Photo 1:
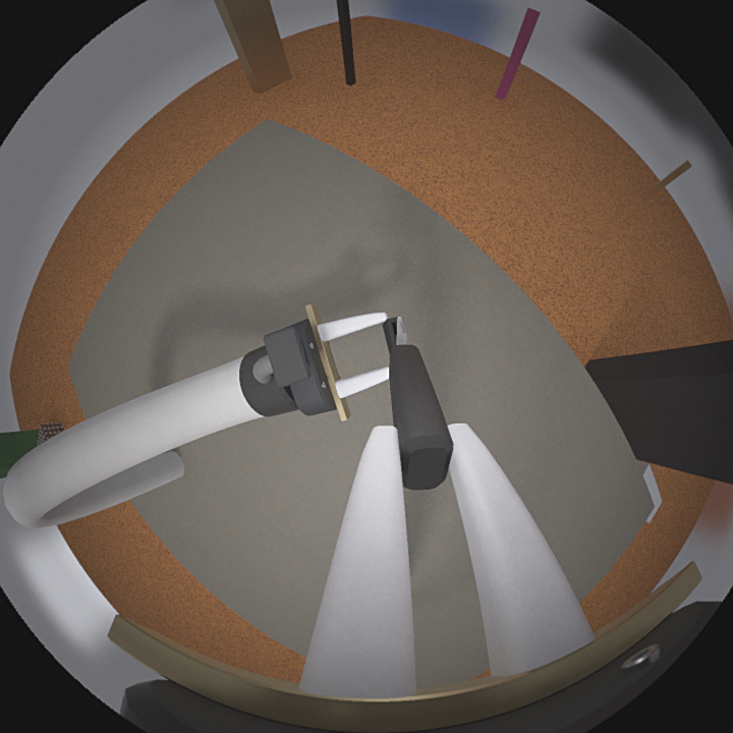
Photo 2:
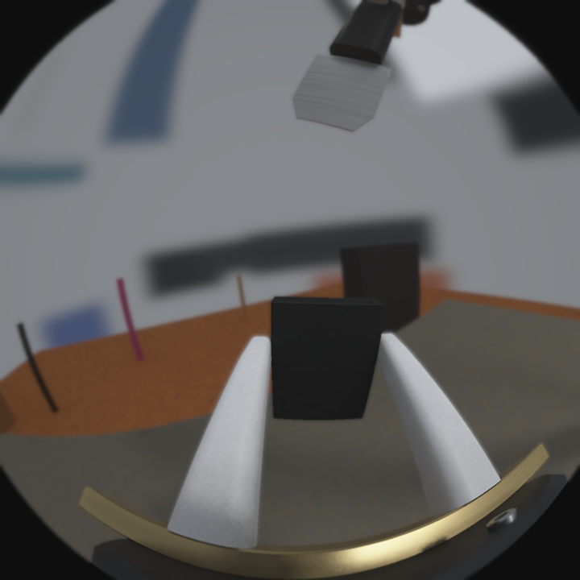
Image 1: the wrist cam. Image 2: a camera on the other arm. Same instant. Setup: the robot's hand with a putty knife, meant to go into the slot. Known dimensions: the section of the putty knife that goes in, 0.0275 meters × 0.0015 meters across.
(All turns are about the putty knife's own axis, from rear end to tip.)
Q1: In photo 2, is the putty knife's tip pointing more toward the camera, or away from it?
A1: Toward
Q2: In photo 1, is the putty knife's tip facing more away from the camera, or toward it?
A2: Away
